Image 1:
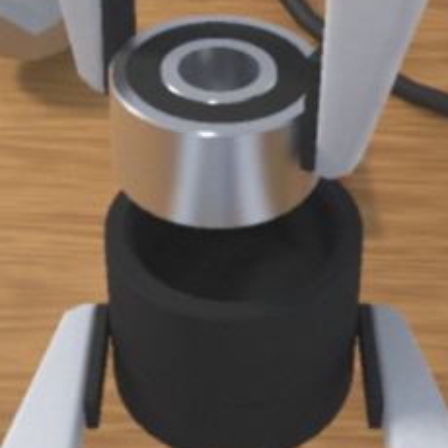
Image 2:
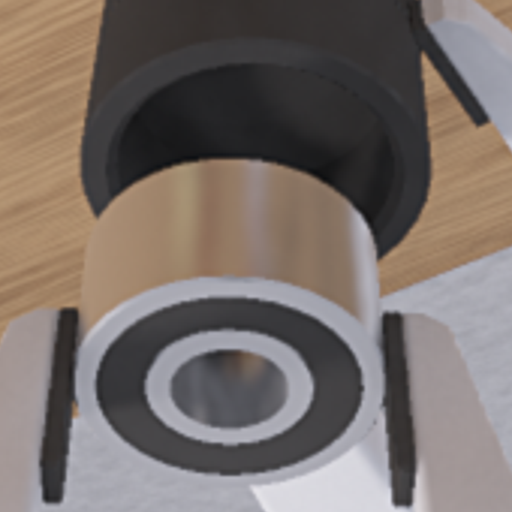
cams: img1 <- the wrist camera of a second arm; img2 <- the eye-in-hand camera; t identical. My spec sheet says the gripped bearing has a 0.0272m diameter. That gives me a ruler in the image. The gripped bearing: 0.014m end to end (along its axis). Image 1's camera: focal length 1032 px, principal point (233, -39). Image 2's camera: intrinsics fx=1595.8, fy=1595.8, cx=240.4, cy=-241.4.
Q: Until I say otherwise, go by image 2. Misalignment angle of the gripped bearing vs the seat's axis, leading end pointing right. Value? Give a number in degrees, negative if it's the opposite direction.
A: -1
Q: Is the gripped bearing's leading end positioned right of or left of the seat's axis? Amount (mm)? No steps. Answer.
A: left, 2 mm
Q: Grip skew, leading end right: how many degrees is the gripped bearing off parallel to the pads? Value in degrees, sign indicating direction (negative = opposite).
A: 0
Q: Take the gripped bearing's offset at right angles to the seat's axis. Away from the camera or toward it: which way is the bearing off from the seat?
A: away
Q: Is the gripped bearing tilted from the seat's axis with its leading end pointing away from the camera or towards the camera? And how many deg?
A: 0°
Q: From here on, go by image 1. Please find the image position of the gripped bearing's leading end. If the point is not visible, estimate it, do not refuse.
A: (216, 156)
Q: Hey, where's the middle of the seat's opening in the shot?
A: (233, 220)
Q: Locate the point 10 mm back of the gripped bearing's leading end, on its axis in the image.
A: (218, 92)
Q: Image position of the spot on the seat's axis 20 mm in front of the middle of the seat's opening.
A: (233, 97)
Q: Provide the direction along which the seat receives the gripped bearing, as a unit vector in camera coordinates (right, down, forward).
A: [0.00, 0.89, 0.45]
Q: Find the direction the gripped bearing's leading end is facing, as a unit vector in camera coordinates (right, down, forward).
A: [-0.03, 0.89, 0.45]
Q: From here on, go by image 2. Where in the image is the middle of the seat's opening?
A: (254, 176)
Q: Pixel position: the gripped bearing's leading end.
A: (231, 266)
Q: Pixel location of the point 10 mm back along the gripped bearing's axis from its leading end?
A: (229, 355)
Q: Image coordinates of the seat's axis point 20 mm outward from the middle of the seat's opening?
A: (249, 343)
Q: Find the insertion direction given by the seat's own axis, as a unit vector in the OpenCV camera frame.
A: [0.03, -0.51, 0.86]
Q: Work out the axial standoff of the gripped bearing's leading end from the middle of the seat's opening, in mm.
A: 11 mm
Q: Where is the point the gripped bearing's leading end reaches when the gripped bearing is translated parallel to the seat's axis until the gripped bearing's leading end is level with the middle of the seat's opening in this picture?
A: (234, 183)
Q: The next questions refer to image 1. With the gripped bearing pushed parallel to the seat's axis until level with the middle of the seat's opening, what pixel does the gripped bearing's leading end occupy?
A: (217, 220)
